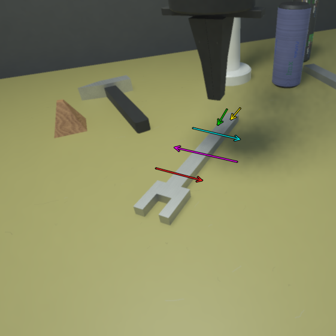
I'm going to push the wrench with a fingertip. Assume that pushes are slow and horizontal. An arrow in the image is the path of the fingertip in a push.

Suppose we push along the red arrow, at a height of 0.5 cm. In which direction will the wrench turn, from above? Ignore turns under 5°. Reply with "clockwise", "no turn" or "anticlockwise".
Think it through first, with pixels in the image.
The push goes from (156, 168) to (201, 180).
In the image, it goes mostly right.
The center of mass is at (198, 158).
The push's line passes below the center of mass.
Pushing right, below the center of mass, turns it counterclockwise.
Answer: anticlockwise
